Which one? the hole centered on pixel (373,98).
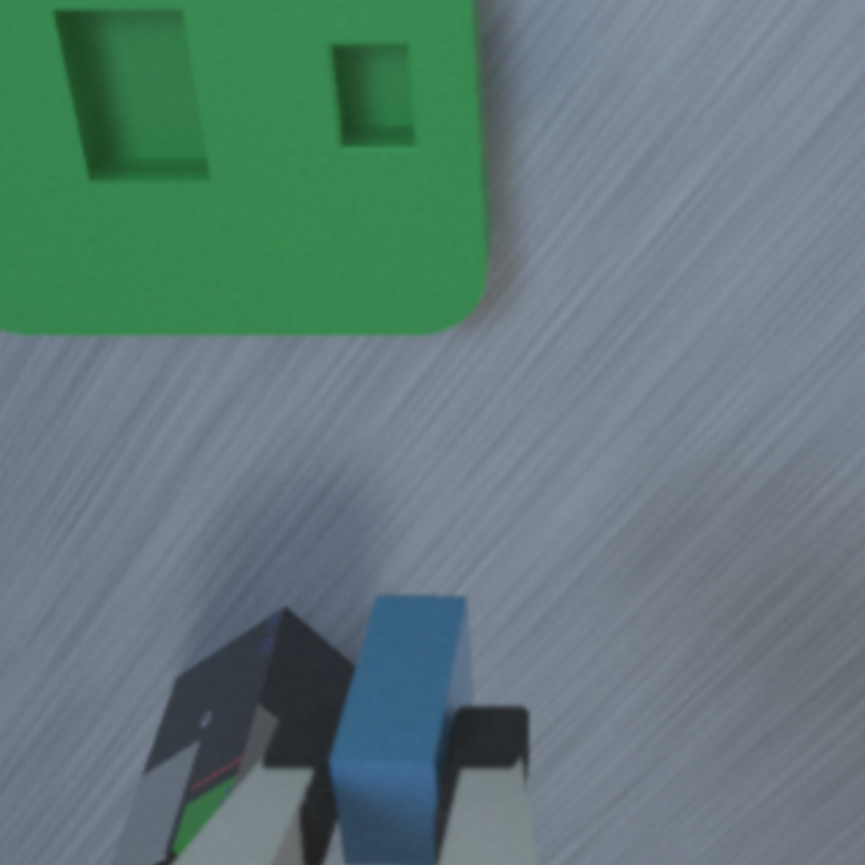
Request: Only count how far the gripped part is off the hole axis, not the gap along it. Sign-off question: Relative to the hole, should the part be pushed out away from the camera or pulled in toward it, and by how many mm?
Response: In toward the camera, 34.0 mm
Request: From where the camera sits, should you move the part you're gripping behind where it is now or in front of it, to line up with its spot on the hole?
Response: In front
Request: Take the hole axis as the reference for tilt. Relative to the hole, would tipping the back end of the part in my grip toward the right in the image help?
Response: Yes
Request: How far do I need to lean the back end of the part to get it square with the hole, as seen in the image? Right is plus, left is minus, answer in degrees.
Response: 3°
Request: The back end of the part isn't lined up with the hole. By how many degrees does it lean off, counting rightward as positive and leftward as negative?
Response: -3°
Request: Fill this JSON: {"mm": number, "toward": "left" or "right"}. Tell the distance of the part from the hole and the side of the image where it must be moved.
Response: {"mm": 24.2, "toward": "left"}
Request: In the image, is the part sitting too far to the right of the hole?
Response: Yes
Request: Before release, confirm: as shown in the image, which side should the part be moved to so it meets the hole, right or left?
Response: Left
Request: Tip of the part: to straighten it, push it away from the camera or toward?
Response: Toward
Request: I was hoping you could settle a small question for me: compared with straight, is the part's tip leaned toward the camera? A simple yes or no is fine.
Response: No
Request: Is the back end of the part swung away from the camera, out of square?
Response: No
